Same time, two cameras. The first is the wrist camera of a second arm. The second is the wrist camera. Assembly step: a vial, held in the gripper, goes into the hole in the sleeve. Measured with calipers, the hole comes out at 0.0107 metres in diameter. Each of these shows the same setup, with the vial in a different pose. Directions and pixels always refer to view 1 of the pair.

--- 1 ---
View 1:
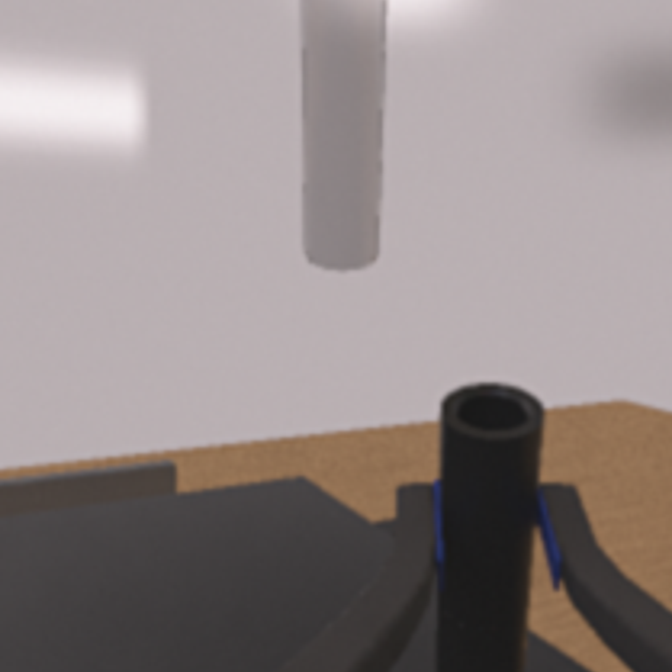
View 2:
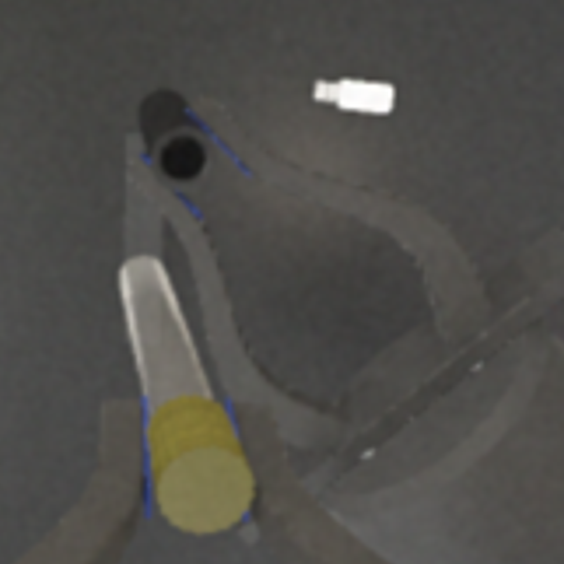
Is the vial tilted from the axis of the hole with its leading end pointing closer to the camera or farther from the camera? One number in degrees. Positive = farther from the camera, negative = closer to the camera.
1
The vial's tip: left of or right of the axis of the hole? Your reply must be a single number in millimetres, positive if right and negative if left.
-21.3
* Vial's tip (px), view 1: (341, 257)
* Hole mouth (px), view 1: (492, 409)
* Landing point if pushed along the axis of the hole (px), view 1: (349, 431)

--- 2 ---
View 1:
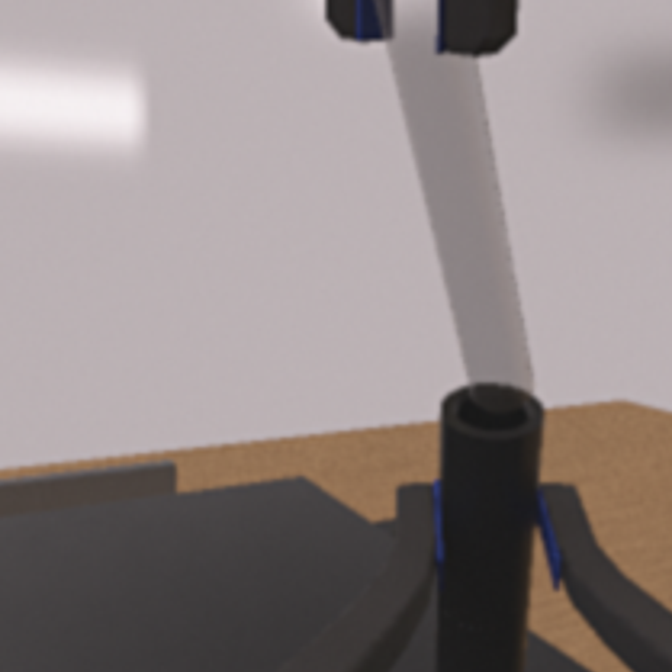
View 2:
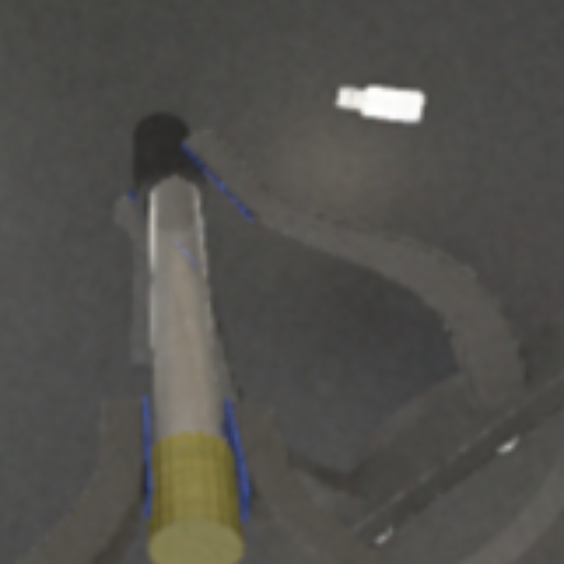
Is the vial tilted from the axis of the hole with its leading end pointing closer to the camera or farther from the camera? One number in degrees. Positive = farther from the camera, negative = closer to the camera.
14
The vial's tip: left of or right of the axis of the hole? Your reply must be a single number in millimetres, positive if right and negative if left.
1.6
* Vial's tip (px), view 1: (503, 392)
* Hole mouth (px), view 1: (492, 409)
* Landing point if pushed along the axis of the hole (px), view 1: (503, 402)

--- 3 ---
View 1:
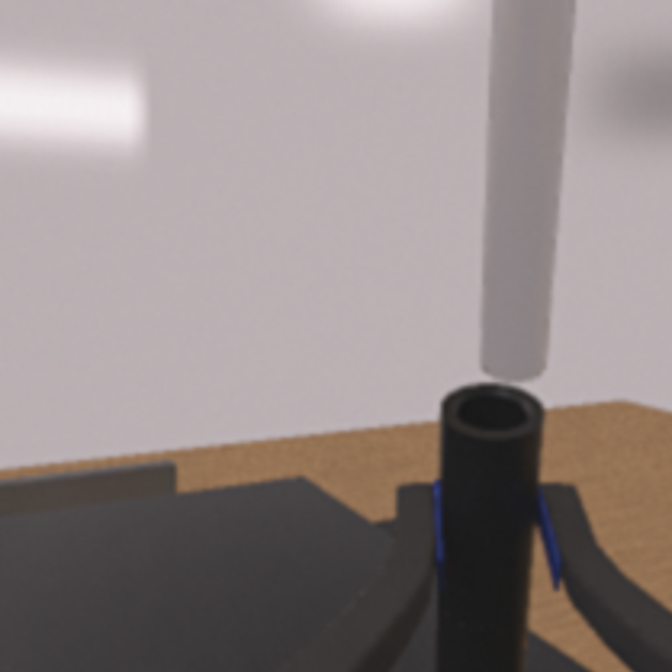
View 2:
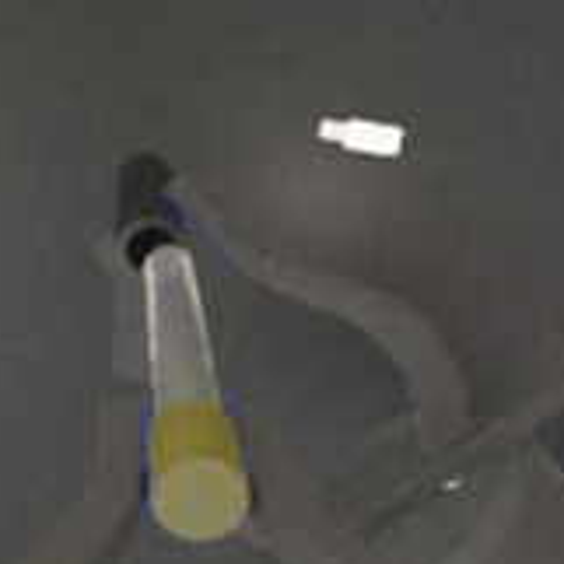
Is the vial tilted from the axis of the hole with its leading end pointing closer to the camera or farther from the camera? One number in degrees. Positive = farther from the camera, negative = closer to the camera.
0
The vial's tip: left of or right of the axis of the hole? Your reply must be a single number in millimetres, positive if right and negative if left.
2.6
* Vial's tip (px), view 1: (512, 367)
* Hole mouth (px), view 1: (492, 409)
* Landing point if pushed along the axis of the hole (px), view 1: (509, 417)

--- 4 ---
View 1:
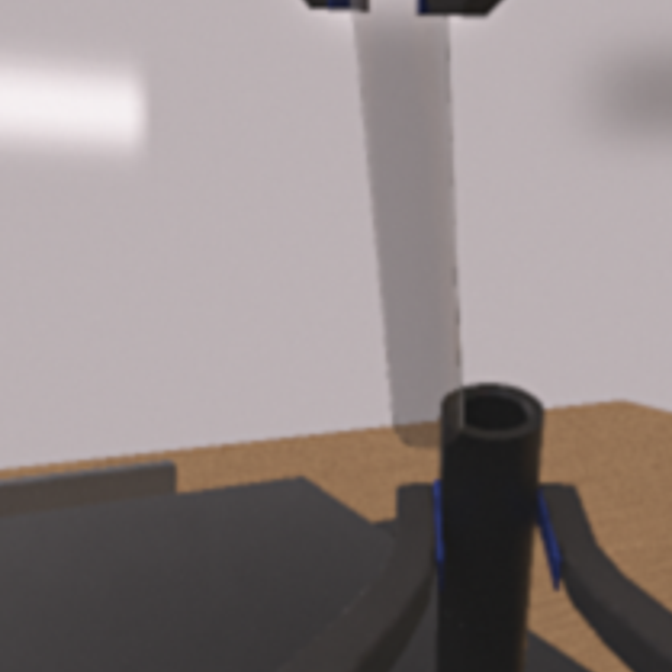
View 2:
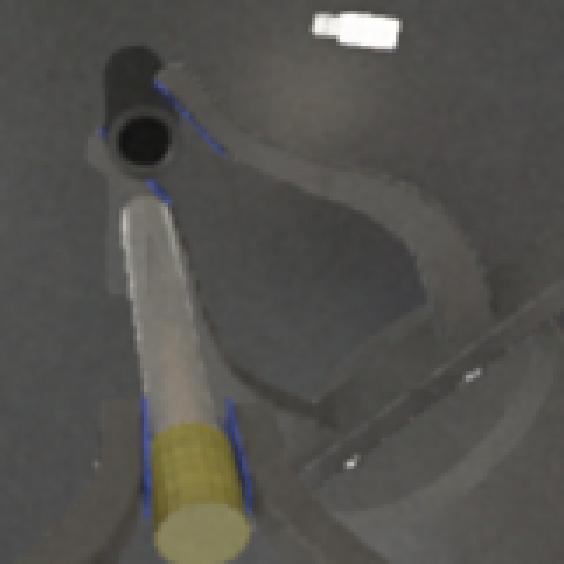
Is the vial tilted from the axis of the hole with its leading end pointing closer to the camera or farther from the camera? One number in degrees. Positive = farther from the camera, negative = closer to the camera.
7
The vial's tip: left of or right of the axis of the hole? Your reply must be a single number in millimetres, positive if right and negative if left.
-9.2
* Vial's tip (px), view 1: (428, 427)
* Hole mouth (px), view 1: (492, 409)
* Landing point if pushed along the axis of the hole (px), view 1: (428, 448)

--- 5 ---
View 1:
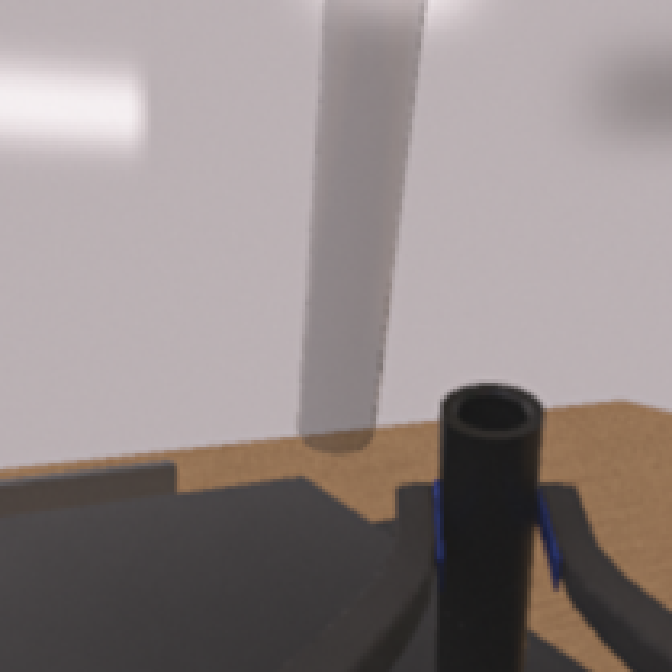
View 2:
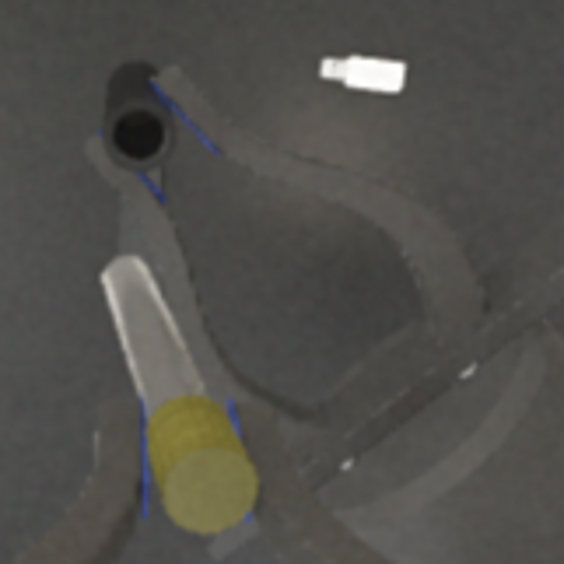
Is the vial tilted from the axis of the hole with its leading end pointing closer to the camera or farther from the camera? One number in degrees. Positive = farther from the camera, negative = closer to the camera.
3
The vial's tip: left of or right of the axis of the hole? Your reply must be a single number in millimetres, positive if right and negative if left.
-21.6
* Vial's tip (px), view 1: (335, 432)
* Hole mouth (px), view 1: (492, 409)
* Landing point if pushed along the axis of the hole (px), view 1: (338, 485)

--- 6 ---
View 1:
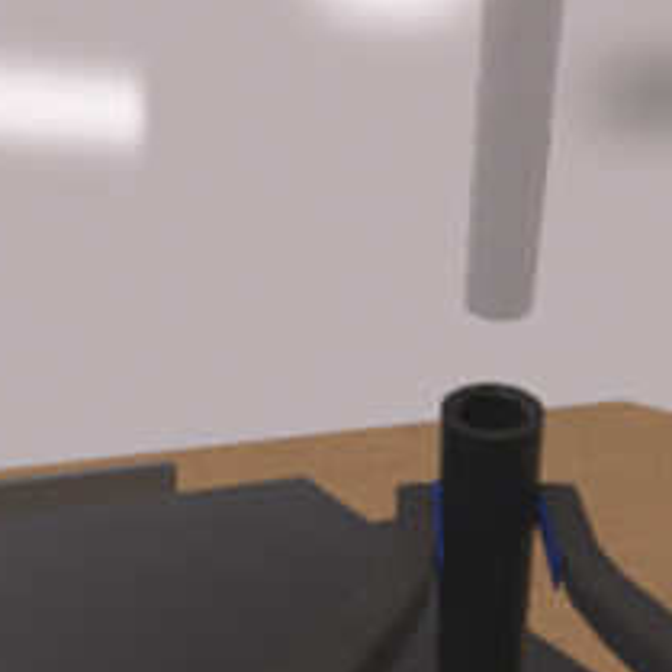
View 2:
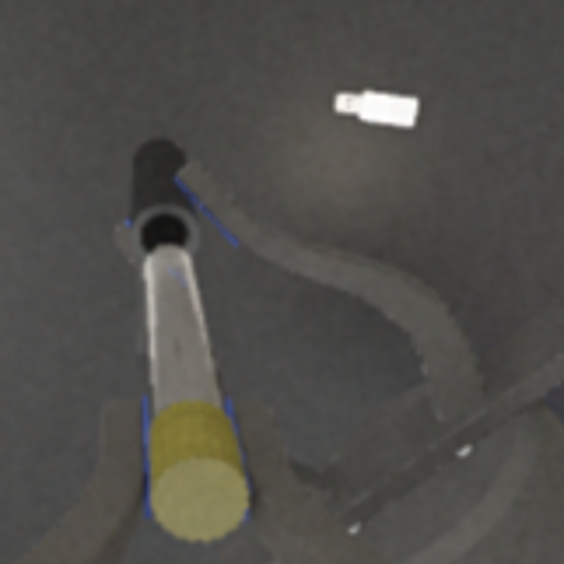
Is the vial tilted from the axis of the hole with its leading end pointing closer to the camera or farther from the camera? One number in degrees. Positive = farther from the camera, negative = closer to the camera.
-1
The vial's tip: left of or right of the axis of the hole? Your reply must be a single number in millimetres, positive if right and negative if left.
0.1
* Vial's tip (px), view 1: (497, 308)
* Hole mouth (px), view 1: (492, 409)
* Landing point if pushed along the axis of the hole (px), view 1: (492, 409)
